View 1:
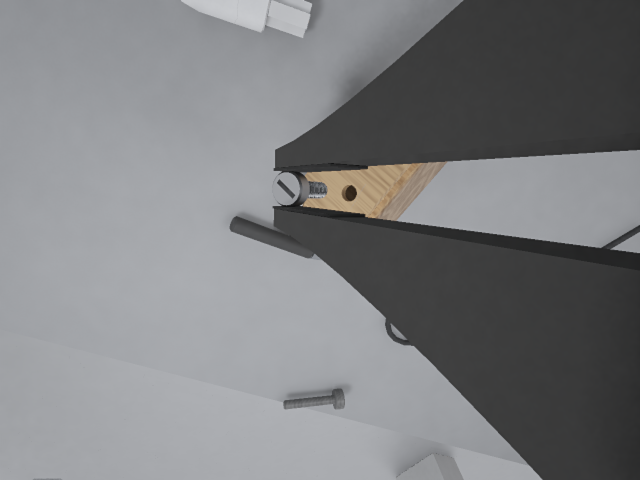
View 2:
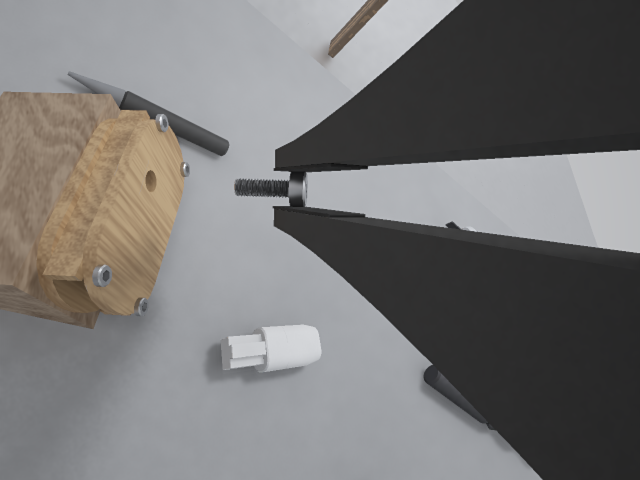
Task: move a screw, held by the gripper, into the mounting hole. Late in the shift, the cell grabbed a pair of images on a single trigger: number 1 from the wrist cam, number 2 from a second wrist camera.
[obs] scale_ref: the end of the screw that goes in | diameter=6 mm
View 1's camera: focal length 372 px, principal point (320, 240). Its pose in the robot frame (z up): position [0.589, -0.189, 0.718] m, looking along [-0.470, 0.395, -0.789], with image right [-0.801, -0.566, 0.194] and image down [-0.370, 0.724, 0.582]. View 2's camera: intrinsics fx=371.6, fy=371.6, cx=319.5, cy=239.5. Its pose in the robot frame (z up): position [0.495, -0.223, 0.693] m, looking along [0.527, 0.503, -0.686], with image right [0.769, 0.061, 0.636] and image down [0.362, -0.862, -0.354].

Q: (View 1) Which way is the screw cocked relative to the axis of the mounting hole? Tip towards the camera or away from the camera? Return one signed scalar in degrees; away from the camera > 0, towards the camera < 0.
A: 0
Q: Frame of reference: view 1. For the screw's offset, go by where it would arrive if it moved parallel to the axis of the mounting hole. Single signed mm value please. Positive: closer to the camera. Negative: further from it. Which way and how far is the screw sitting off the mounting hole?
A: 1.9
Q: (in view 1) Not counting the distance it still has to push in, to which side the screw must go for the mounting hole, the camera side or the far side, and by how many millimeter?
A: To the far side, 1.9 mm.
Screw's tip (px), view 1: (320, 190)
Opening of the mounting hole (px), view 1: (349, 193)
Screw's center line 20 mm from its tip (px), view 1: (290, 189)
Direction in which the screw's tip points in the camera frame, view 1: [0.48, -0.10, 0.87]
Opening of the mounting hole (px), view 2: (151, 181)
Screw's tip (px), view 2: (236, 187)
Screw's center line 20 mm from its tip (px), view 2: (297, 189)
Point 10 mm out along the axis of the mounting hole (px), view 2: (180, 182)
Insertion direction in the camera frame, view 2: [-1.00, -0.04, 0.05]
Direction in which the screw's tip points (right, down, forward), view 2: [-1.00, -0.04, 0.05]
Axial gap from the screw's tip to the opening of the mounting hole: 29.4 mm
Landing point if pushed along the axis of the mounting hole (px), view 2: (148, 183)
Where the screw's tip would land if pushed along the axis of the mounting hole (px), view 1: (353, 191)
